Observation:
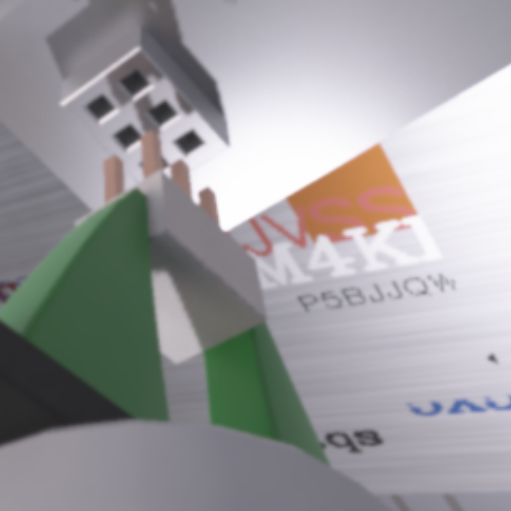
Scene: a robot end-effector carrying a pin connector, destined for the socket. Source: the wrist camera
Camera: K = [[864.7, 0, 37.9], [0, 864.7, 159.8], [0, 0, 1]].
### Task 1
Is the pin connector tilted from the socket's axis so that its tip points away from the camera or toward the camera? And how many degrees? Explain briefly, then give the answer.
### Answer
Tip at [160, 177]
20 mm back along its center line: [168, 260]
If it were straight, that would be at [162, 251]
The difference has a component of 9.4 px away from the camera
At about 4.93 px/mm, that's 9.4 / 4.93 = 1.9 mm
Its tail end leans asin(1.9 / 20) = 5° that way, so its tip points toward the camera
Answer: 5° toward
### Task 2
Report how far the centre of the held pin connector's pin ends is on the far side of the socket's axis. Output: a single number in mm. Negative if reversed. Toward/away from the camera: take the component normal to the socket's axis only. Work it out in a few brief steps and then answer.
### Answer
Tip at [160, 177], socket at [145, 126]
Gap along the axis ≈ 11.4 mm
Pushed straight in, it lands at [160, 141]
Its miss has a component of 15.1 px away from the camera
Scale that way ≈ 4.59 px/mm
Offset = 15.1 / 4.59 = 3.3 mm
Answer: 3.3
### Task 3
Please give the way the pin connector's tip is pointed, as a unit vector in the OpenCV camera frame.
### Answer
[0.05, -0.64, 0.77]
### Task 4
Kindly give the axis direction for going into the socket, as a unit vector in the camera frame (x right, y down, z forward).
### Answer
[0.10, -0.56, 0.82]
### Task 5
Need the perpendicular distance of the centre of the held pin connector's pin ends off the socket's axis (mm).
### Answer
4.2
